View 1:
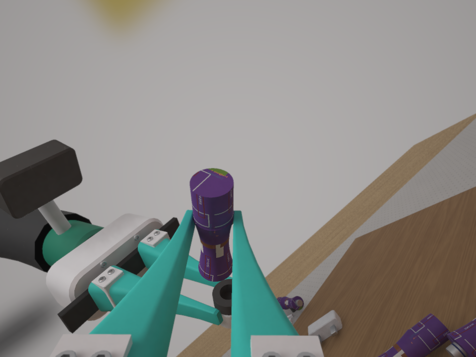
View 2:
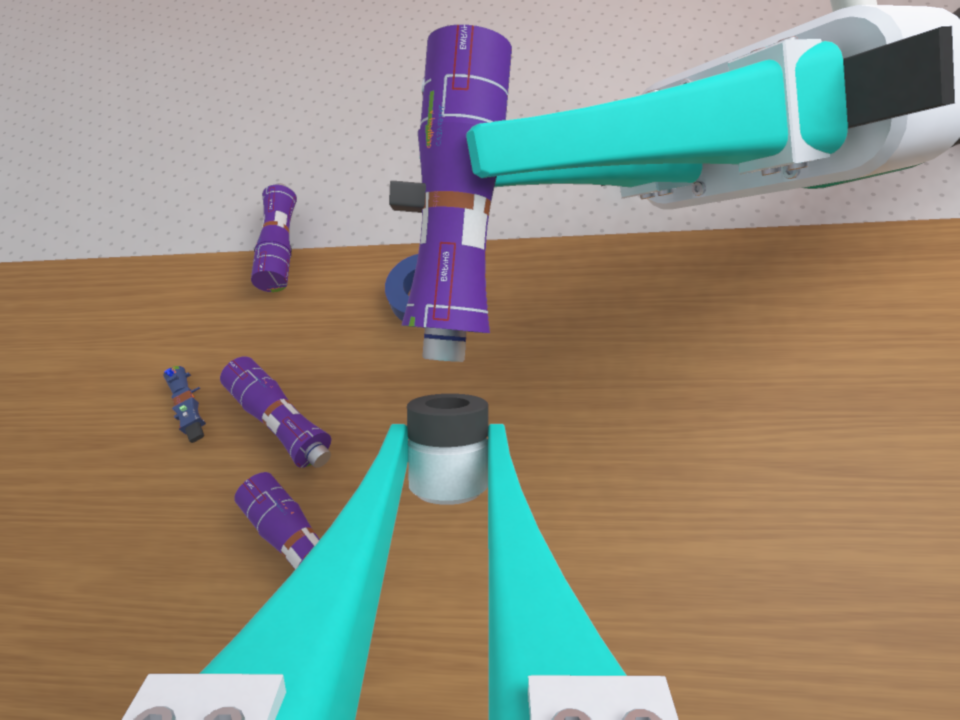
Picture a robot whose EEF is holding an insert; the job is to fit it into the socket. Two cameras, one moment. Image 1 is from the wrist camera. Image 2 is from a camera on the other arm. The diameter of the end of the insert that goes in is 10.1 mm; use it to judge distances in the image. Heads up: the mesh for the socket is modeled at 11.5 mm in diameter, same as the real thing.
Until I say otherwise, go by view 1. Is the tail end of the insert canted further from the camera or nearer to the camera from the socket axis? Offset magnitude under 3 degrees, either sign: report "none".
Nearer
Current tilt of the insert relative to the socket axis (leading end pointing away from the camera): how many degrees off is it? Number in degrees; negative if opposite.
10
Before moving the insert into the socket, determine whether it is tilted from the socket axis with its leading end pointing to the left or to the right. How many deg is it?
Left, 4 degrees
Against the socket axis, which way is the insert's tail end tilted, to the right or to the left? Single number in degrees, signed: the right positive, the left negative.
4
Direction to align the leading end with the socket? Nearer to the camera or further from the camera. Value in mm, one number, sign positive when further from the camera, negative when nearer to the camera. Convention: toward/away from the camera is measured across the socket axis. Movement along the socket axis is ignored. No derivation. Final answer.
-6
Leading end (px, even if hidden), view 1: (216, 272)
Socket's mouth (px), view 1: (228, 291)
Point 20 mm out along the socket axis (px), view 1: (225, 269)
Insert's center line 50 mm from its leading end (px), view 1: (213, 217)
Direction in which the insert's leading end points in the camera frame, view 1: [-0.02, 0.75, 0.66]
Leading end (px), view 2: (443, 359)
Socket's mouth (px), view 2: (447, 402)
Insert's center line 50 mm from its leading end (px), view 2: (460, 150)
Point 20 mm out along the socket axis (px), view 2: (446, 325)
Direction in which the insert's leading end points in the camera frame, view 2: [-0.09, 1.00, 0.03]
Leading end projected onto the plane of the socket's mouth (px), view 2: (444, 411)
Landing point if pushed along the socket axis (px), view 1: (218, 286)
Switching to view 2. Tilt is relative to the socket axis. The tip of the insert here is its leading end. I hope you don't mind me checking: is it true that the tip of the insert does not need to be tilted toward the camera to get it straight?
Yes
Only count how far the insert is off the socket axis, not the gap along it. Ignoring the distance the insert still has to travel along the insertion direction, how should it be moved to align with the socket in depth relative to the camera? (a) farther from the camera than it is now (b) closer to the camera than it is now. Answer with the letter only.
a
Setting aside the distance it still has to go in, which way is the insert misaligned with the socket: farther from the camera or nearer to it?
Nearer
